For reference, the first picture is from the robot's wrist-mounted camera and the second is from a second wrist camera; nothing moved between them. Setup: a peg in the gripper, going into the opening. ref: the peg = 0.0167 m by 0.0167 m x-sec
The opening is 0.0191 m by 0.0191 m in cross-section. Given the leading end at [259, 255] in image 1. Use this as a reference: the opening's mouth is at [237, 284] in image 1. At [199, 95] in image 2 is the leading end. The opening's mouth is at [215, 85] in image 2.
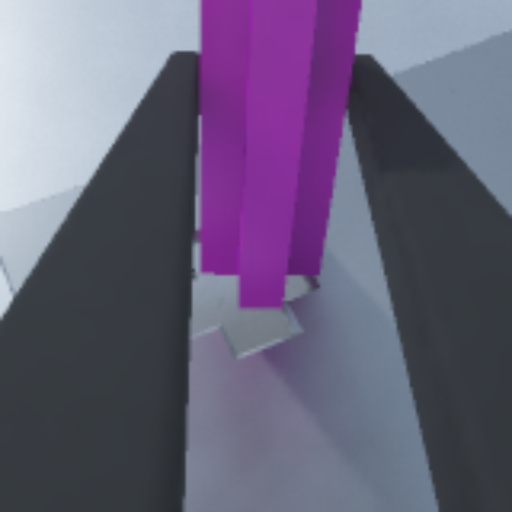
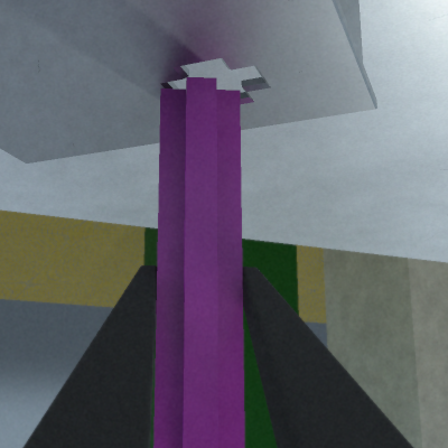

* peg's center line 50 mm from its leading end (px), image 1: [276, 33]
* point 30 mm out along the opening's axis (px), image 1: [243, 168]
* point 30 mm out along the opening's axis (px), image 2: [216, 223]
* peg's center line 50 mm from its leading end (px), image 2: [198, 328]
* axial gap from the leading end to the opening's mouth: 0.2 mm
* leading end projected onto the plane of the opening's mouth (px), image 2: [199, 95]
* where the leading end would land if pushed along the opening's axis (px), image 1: [259, 256]

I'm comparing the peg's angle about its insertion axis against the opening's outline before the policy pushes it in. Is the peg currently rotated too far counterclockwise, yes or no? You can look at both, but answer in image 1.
No.

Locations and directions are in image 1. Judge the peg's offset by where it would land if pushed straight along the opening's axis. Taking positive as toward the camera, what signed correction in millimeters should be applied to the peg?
+4.8 mm

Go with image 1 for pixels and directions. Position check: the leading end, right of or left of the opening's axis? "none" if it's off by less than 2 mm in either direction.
right

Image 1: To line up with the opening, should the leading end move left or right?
left
